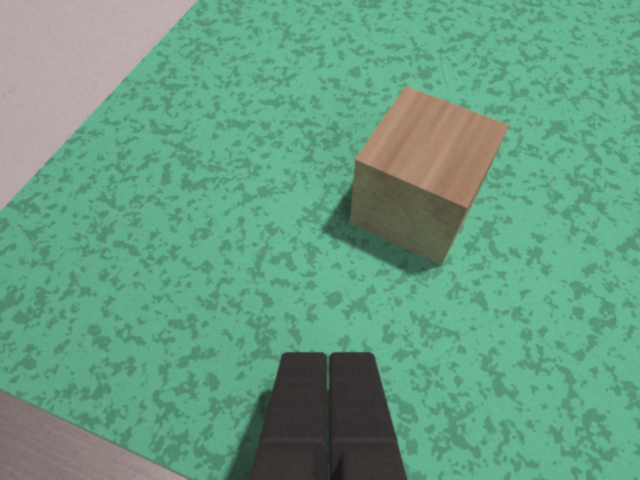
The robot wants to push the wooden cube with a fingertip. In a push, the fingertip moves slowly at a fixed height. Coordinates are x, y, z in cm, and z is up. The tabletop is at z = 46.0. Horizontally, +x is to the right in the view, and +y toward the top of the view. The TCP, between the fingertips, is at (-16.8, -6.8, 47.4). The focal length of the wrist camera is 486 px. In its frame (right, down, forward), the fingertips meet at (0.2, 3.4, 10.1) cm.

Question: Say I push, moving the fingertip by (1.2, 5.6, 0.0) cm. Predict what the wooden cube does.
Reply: It slides, and turns clockwise by about 30° (seen from above).

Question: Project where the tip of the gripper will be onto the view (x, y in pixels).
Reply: (371, 187)

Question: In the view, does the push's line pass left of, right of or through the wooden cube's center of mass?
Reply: Left of it
